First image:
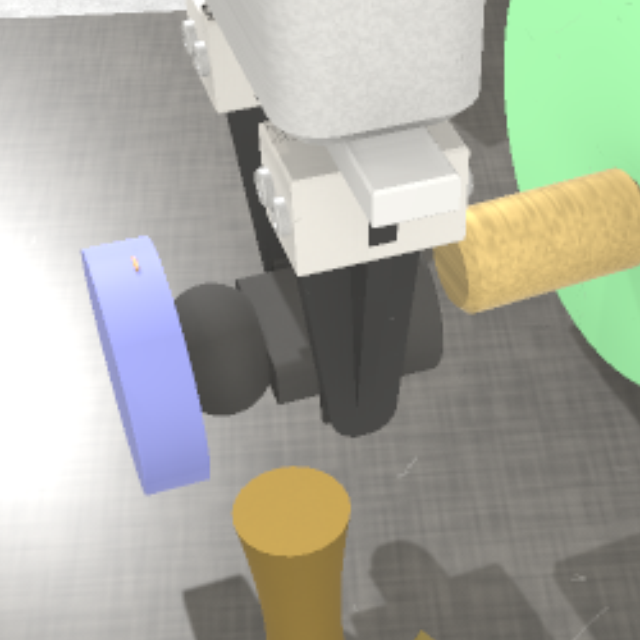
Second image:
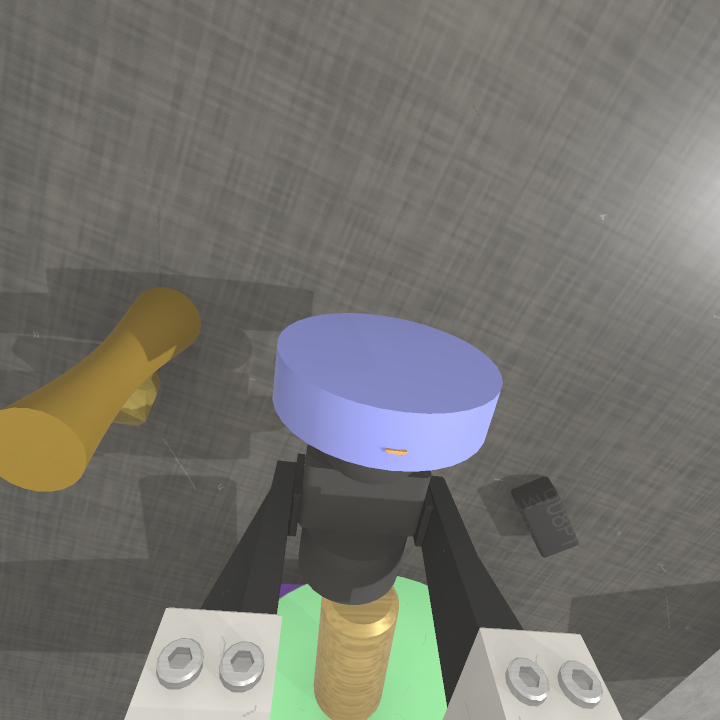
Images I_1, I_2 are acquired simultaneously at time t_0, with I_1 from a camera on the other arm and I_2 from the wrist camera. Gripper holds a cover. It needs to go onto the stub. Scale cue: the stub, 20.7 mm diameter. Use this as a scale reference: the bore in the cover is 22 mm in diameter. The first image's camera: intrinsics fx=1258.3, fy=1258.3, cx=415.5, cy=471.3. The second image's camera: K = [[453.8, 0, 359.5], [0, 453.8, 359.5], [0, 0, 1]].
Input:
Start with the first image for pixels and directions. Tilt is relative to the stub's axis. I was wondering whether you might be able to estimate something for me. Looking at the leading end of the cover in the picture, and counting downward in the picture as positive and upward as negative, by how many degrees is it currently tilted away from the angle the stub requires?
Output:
+2°
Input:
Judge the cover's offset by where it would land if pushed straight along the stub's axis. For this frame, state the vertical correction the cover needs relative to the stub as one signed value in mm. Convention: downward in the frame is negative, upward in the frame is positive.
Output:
+5.4 mm
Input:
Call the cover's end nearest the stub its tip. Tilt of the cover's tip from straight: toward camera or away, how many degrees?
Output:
Toward, 2°
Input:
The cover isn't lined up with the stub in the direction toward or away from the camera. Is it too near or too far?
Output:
Too near
